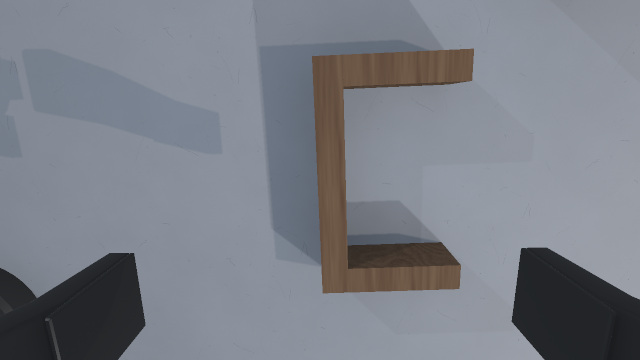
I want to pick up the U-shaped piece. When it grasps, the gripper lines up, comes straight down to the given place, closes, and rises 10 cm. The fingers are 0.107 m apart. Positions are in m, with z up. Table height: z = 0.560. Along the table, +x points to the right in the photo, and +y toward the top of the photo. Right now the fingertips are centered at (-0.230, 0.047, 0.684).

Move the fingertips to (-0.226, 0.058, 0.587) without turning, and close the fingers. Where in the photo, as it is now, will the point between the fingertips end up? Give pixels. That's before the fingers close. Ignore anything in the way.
(332, 176)

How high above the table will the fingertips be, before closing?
0.027 m

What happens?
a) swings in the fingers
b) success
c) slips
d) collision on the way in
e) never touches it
b
